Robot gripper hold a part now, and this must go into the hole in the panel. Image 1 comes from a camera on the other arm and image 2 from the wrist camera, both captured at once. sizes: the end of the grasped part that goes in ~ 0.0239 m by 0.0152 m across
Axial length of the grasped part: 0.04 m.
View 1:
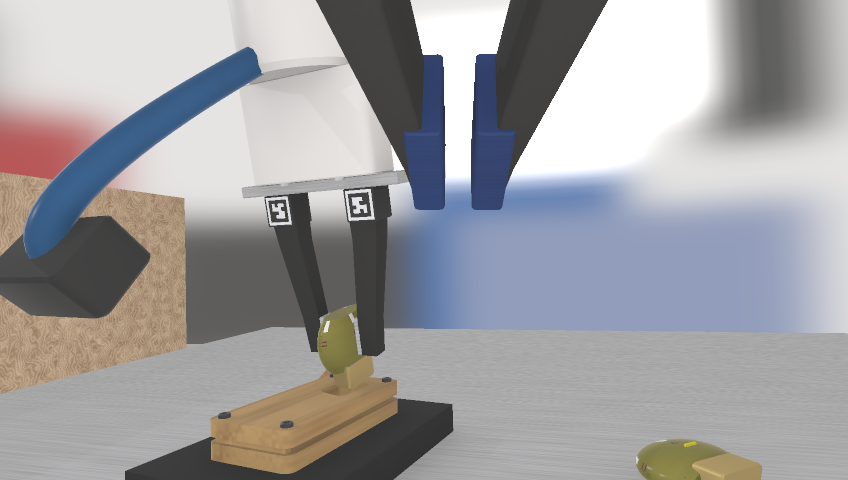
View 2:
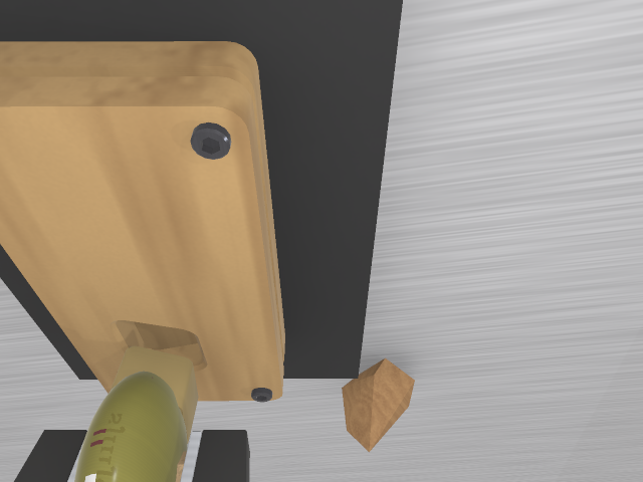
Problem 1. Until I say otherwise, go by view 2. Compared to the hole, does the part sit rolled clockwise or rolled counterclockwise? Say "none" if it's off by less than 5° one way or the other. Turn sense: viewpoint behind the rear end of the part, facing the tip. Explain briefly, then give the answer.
Across its tip, its midline runs from [135, 376] to [195, 378]
Matched to the hole, that would run from [136, 377] to [195, 377]
So it's rolled about 2° clockwise
Answer: none
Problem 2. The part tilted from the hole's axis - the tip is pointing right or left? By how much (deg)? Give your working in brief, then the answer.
Tip at [165, 377]
20 mm back along its center line: [143, 453]
If it were straight, that would be at [148, 461]
The difference has a component of 6.6 px left
At about 4.76 px/mm, that's 6.6 / 4.76 = 1.4 mm
Its rear end leans asin(1.4 / 20) = 4° that way, so its tip points right
Answer: right, 4°
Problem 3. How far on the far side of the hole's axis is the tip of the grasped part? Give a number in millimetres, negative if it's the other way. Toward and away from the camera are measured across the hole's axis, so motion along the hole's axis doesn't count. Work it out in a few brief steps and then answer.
View 2: tip at [165, 377], hole at [163, 351]
View 1: tip at [352, 380], hole at [342, 388]
Let g be the gap along the axis, d the offset away from view 2's camera, and s the offset to the right in view 2
s ≈ 1.8 mm
In view 2 it looks 6.1 mm out along the axis: 0.89 g + 0.46 d = 6.1
In view 1 it looks 5.5 mm across the axis (right is positive): 0.8 d - 0.6 s = 5.5
Solving: g = 2.6 mm, d = 8.2 mm
Answer: 8.2
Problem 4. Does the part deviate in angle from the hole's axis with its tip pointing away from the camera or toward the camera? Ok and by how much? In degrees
away, 11°
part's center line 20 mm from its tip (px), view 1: [347, 346]
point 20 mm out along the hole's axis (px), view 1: [342, 351]
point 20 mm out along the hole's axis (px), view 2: [144, 436]
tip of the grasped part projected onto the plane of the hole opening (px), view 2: [167, 368]
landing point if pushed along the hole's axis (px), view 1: [352, 384]
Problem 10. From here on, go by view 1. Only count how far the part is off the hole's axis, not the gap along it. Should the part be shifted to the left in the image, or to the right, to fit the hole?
It should be shifted to the left.
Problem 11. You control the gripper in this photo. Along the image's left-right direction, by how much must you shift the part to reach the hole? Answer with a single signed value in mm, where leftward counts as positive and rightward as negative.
+5.4 mm
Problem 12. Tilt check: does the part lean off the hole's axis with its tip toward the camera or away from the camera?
away
